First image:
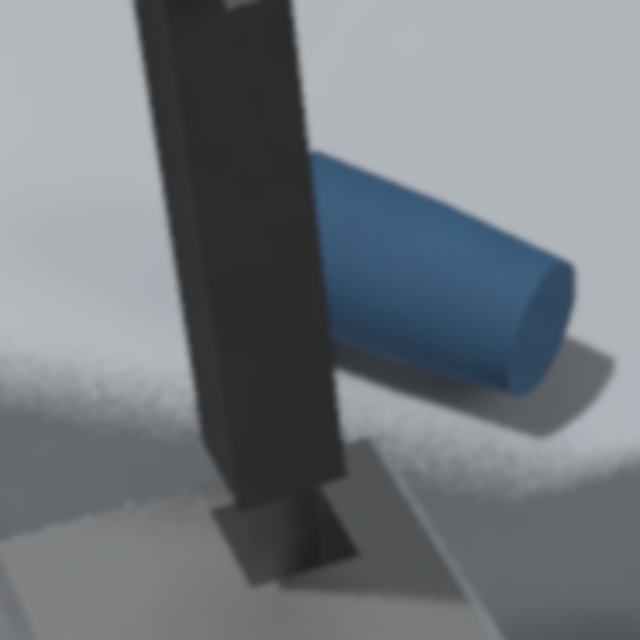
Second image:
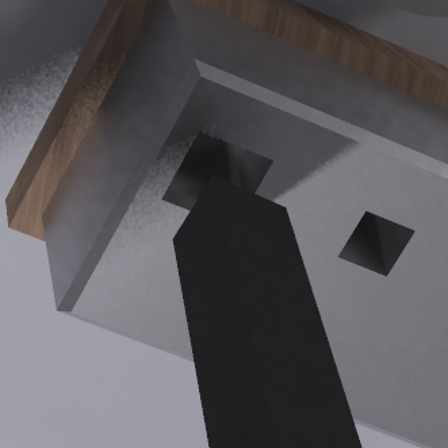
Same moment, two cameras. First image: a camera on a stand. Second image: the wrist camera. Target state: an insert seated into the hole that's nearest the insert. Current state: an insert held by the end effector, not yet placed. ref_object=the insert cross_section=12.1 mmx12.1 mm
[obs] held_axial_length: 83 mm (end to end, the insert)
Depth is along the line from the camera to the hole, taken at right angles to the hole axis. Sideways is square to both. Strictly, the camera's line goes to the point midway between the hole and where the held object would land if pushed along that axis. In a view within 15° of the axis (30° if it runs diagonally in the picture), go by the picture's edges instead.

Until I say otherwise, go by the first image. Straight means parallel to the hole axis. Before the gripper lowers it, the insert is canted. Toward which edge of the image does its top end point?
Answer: Left
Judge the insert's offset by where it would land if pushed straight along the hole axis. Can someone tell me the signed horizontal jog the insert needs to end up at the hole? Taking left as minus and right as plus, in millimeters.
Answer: +1.0 mm
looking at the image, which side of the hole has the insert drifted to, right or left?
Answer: left
